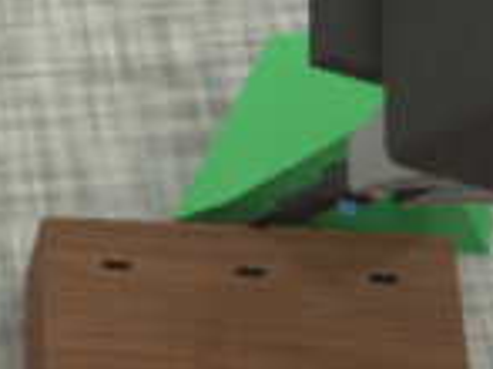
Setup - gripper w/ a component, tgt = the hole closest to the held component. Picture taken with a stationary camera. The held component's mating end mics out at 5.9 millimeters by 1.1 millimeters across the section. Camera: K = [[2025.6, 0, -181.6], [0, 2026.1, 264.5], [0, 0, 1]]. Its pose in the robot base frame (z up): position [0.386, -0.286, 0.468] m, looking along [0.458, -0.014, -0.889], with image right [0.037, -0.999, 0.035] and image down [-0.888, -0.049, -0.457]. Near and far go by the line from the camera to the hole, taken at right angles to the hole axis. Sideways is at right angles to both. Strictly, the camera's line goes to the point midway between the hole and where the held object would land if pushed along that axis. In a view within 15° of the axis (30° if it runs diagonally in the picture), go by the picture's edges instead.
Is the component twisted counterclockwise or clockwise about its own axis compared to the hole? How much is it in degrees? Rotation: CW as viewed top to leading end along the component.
Can't tell exactly from this view: probably between 5.0° clockwise and 32.0° counterclockwise. A closer look or another angle would help.
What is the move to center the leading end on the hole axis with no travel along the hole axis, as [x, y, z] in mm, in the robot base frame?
[-4.0, -2.8, 0.0]
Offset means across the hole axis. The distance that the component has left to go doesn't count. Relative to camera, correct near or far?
Near
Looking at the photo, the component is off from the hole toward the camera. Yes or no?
No
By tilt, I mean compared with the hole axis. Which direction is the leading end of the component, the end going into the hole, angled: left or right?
left
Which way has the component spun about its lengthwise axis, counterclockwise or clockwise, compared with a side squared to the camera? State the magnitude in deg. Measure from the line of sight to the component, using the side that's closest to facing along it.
Unclear from this view: probably between 46.0° clockwise and 8.0° clockwise. I'd look again from closer, or from another side.
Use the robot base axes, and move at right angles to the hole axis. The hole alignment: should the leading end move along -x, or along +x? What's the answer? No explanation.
-x
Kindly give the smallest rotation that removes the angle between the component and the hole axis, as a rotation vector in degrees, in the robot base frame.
[-23, 10, 0]
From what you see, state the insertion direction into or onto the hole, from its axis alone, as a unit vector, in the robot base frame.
[0.00, 0.00, -1.00]
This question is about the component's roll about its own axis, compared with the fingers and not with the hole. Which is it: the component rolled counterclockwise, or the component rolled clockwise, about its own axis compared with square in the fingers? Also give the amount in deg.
Can't tell exactly from this view: somewhere between 28.0° clockwise and 10.0° counterclockwise. I'd look again from closer, or from another side.
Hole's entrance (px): (250,271)
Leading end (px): (252,226)
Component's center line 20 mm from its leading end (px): (304,203)
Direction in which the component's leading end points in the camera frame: [-0.42, 0.25, 0.87]
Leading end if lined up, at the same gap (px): (265,241)
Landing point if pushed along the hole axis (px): (238,257)
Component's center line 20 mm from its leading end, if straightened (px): (272,185)
